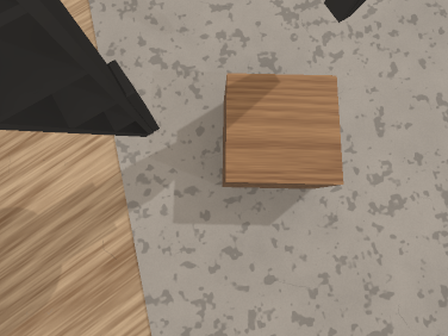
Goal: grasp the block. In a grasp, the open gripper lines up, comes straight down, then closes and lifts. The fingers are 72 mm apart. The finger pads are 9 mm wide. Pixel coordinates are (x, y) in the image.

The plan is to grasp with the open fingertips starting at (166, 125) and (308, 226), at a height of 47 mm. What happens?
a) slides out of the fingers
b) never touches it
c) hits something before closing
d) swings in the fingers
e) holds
a
